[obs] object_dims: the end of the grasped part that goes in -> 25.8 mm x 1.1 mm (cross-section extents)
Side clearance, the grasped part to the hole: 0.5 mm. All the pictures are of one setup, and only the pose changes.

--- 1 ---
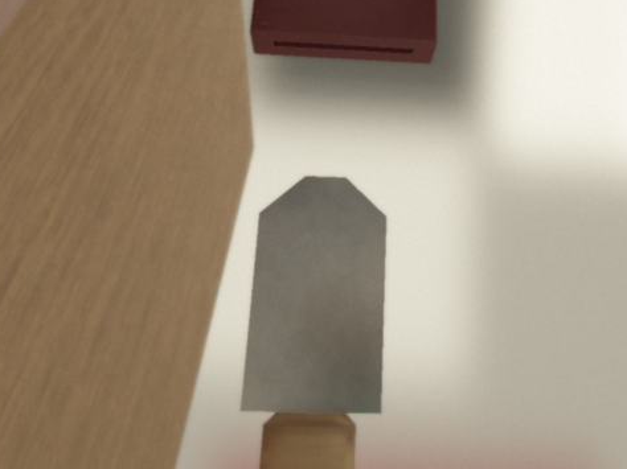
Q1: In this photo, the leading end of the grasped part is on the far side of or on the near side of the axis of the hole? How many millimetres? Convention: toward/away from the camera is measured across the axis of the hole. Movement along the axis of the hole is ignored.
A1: far side, 21.5 mm
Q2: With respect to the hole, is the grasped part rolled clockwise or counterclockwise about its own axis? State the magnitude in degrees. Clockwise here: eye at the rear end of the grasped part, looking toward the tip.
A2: counterclockwise, 2 degrees

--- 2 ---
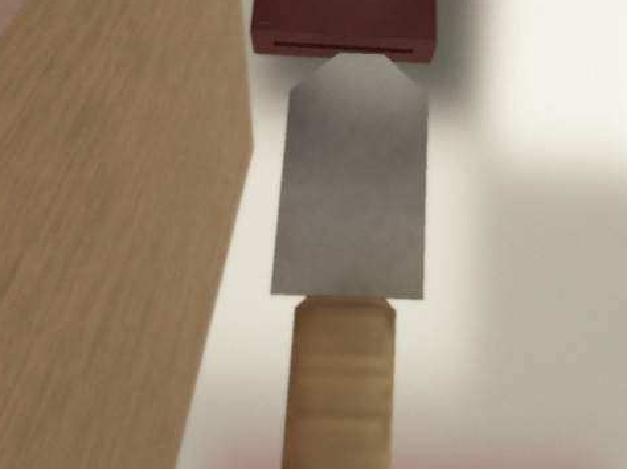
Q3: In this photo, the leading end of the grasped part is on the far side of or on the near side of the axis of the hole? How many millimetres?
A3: near side, 1.1 mm
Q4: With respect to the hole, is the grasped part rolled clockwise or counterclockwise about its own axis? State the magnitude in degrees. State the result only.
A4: counterclockwise, 4 degrees

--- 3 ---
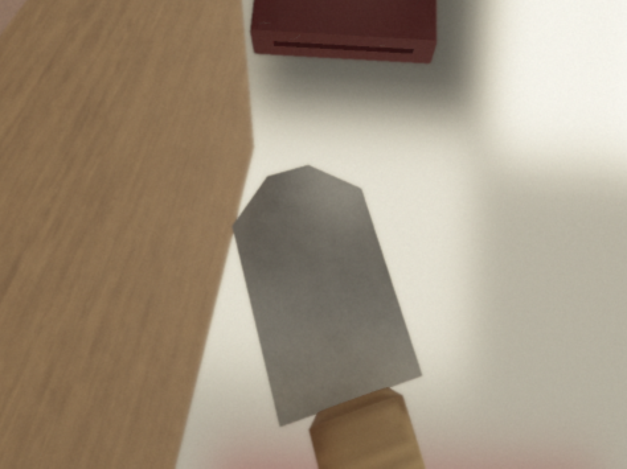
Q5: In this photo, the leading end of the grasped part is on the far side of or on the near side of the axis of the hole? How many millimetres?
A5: far side, 16.5 mm
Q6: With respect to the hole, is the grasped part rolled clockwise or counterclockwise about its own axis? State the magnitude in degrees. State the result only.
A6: 0 degrees

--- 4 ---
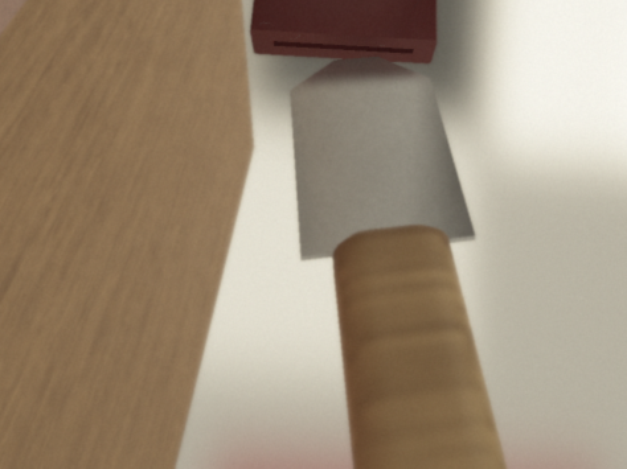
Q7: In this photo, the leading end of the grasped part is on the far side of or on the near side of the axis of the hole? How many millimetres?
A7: far side, 0.2 mm
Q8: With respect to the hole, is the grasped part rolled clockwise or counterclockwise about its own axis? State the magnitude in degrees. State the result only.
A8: counterclockwise, 2 degrees
